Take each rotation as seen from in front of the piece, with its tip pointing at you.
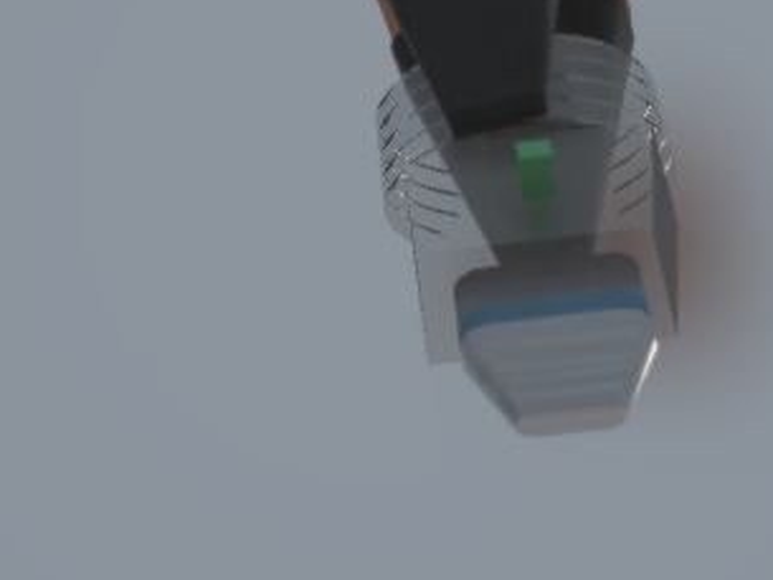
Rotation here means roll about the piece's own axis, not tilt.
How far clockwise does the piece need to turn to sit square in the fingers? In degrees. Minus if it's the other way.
-11

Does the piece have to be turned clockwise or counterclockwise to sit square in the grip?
counterclockwise
